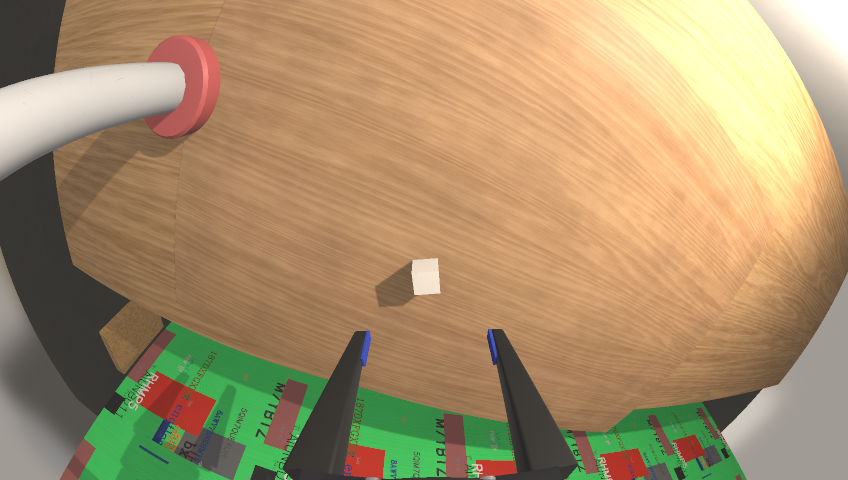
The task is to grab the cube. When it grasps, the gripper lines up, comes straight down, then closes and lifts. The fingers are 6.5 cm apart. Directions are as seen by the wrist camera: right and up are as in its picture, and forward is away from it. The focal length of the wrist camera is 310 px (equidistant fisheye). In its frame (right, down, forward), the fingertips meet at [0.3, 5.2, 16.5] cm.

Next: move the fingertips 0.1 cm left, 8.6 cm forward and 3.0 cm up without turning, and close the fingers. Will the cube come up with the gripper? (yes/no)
yes

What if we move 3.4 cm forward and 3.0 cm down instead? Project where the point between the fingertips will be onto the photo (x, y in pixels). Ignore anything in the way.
[428, 360]

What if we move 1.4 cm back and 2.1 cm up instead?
[429, 303]

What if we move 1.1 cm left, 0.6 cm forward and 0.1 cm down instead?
[410, 332]

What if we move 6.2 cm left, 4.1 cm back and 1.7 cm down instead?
[295, 390]
